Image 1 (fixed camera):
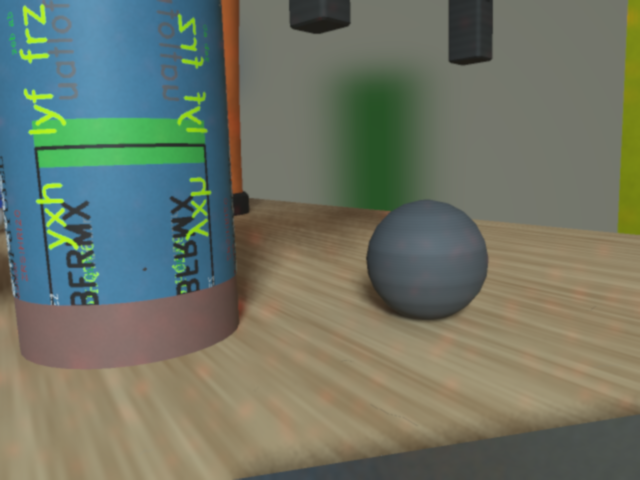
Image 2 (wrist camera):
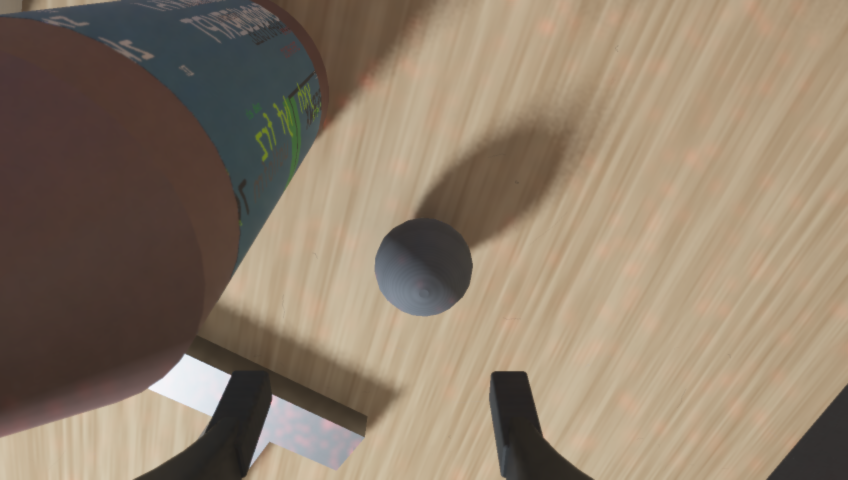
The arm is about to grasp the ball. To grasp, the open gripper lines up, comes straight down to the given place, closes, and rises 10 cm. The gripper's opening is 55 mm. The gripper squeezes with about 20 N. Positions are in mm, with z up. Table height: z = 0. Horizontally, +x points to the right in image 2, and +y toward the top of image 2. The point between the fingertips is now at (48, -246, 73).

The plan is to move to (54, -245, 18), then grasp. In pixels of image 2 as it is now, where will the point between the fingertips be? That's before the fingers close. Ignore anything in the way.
(409, 269)

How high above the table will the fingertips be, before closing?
18 mm

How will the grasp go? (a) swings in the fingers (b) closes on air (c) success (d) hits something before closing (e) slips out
c

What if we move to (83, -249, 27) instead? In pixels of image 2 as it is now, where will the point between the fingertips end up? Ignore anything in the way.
(493, 293)

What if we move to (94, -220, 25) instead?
(536, 211)

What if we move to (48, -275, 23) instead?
(392, 348)
